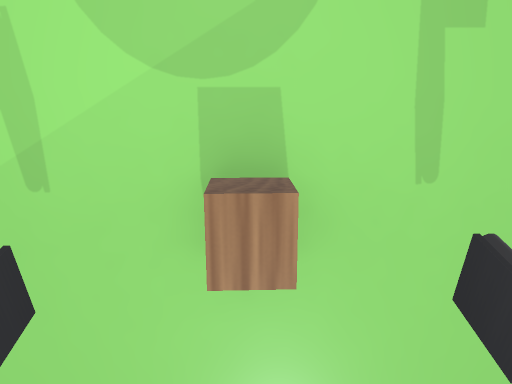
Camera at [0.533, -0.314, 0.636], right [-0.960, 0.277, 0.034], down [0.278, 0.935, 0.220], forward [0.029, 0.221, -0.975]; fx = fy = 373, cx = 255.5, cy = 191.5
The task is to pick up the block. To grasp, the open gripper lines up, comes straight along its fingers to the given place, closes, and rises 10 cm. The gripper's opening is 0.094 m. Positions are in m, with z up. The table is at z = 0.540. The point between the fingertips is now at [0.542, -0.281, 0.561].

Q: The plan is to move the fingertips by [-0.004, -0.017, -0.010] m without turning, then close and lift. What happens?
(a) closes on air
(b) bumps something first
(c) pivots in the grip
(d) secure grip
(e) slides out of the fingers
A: d
